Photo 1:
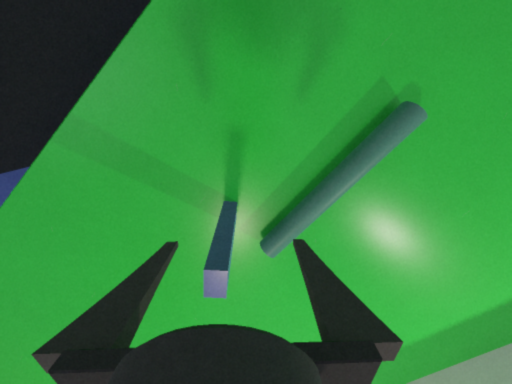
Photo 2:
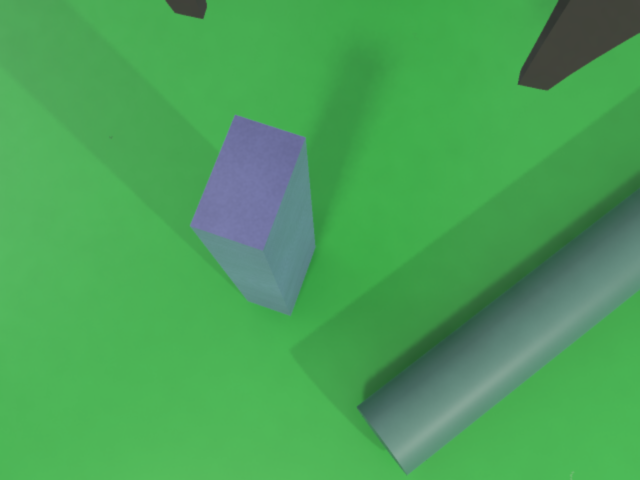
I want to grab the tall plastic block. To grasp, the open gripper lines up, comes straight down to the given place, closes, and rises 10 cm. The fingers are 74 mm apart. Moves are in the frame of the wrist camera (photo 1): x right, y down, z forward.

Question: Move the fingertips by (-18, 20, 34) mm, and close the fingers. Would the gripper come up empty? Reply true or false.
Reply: false
